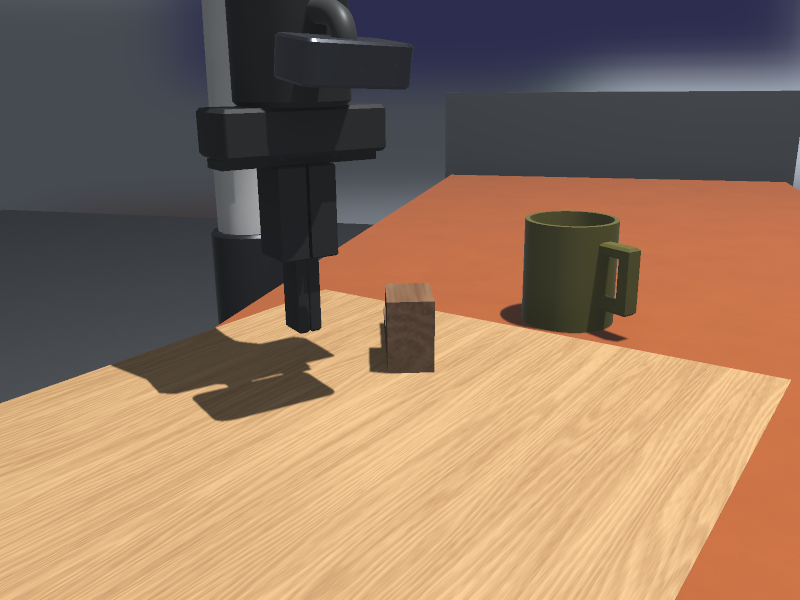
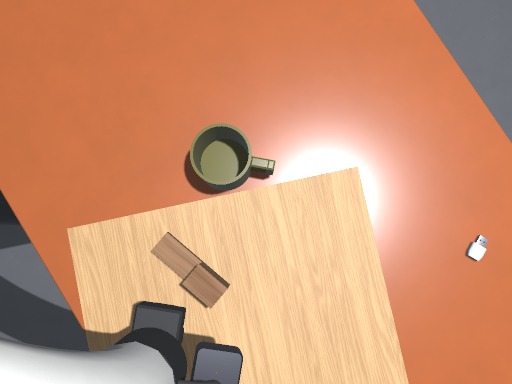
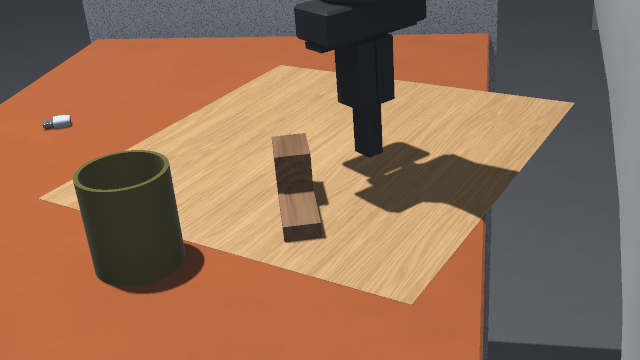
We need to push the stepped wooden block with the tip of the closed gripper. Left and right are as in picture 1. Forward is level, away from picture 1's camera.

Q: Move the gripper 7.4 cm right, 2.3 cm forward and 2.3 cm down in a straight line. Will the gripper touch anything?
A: Yes
